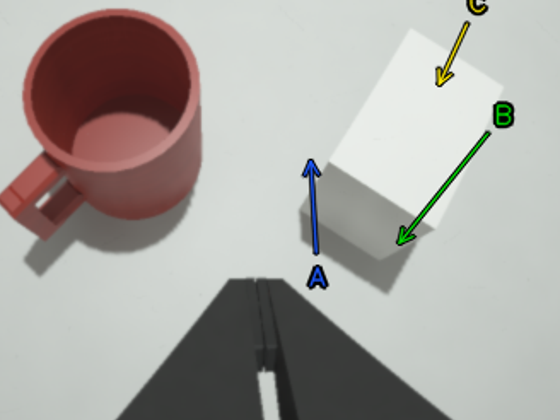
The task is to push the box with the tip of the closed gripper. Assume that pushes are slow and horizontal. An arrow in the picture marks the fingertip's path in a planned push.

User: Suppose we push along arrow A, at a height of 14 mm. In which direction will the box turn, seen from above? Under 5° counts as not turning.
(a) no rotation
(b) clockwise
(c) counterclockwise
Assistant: b
